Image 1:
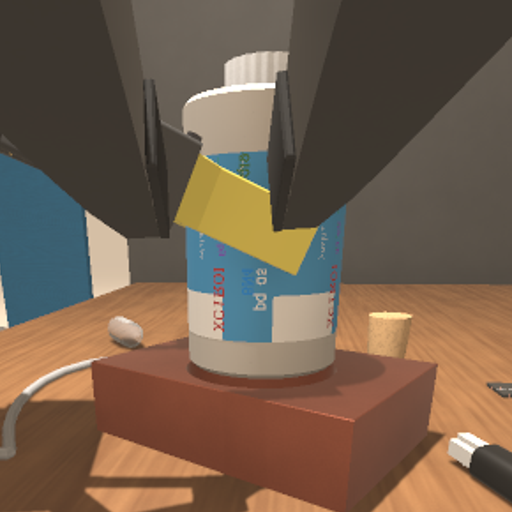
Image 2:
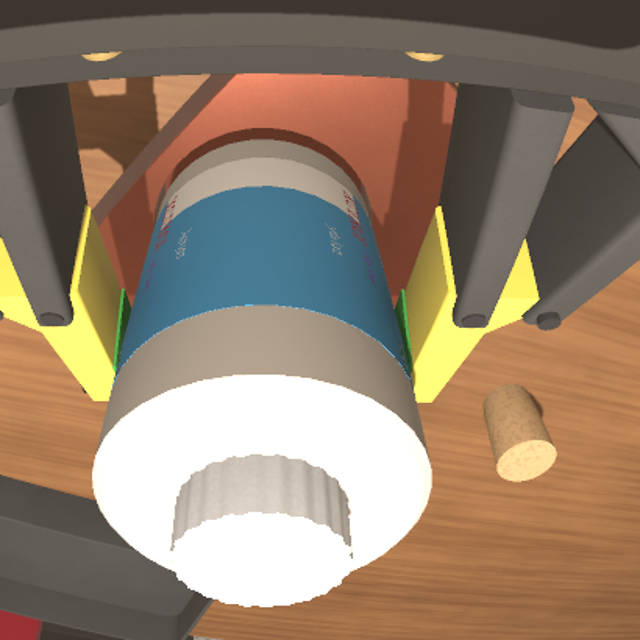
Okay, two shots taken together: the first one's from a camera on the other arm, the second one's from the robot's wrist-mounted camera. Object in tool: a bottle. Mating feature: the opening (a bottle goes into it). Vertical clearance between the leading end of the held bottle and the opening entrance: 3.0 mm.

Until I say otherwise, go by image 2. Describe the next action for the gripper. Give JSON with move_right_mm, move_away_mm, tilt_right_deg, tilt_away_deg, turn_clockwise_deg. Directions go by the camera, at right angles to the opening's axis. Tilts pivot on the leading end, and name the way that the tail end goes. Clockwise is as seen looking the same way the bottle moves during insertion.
{"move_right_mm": 0.0, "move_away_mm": -0.2, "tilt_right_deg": 0, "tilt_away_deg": 0, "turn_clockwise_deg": 0}
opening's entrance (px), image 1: (260, 366)
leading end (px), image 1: (261, 359)
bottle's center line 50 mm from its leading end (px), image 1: (263, 240)
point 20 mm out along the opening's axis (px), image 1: (261, 321)
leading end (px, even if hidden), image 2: (263, 235)
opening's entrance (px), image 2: (263, 230)
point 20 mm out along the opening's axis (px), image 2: (263, 265)
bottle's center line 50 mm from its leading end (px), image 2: (262, 341)
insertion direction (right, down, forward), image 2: [0.02, -0.69, 0.72]
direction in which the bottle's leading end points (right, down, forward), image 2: [0.02, -0.69, 0.72]
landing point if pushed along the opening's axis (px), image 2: (263, 230)
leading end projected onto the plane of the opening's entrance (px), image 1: (260, 366)
